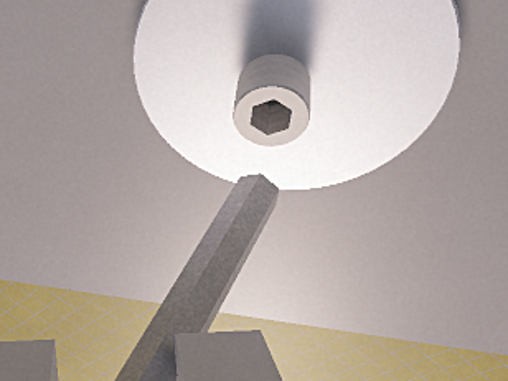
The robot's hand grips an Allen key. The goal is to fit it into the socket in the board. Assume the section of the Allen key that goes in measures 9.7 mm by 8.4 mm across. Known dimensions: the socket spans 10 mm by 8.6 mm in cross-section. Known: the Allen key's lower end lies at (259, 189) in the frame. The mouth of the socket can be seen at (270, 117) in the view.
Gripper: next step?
Swing the Allen key's back end 16.2 degrees right, pivoting on its tip. Move the Allen key 1.1 mm right and 3.1 mm closer to the camera. Then guide it straight in.
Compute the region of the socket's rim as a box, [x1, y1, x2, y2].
[250, 99, 291, 134]
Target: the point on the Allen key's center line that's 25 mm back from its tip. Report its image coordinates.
(212, 269)
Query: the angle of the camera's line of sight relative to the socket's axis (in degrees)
35.6
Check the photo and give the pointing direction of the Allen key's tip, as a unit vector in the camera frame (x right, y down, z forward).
[0.48, -0.65, 0.59]
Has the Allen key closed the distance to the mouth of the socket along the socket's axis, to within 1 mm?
no
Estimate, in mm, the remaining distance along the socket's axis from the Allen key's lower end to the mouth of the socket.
21.0 mm
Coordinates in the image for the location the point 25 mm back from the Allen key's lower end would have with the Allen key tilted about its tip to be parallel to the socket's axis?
(250, 278)
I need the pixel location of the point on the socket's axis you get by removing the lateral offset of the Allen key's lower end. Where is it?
(265, 178)
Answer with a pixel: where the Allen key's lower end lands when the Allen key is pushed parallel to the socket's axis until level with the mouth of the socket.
(265, 128)
